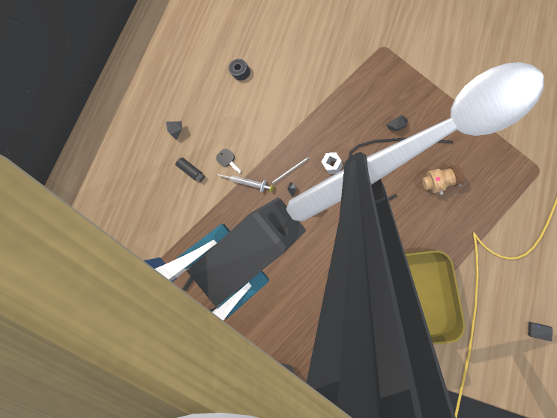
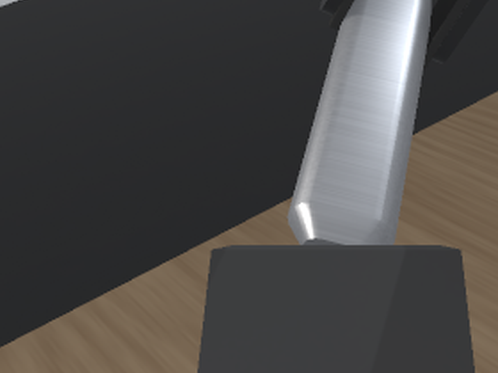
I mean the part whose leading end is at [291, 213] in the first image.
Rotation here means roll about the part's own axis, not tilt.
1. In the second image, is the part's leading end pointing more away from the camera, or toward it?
Toward

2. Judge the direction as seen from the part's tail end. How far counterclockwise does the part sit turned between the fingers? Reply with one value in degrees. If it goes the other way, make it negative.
-14

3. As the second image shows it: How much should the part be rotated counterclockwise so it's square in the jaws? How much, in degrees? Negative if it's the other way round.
-14
